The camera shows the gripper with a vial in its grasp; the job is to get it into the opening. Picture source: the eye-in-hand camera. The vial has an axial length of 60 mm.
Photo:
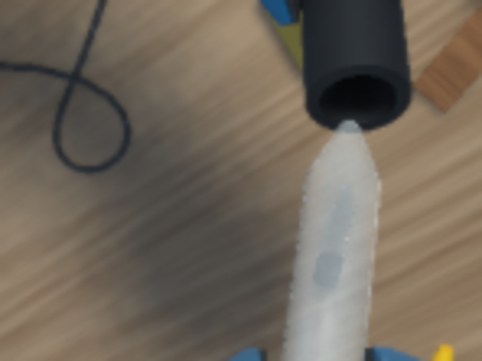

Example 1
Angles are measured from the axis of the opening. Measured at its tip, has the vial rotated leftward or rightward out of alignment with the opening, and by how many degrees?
Rightward, 8.8°
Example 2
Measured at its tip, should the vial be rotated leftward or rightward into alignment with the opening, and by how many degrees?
Leftward, 8.8°
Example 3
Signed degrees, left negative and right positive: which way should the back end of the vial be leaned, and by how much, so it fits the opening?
+8.8°
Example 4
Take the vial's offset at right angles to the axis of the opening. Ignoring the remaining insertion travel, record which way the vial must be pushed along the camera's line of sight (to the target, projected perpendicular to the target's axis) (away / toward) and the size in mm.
Toward, 3.8 mm
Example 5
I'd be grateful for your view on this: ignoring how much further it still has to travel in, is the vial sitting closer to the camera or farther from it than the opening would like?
farther
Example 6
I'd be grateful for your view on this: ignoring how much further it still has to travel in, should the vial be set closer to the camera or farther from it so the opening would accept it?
closer
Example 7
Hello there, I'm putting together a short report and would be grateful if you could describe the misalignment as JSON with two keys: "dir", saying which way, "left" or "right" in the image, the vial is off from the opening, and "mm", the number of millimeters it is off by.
{"dir": "left", "mm": 1.6}
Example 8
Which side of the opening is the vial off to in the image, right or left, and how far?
Left, 1.6 mm
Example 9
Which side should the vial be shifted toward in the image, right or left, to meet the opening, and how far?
Right, 1.6 mm
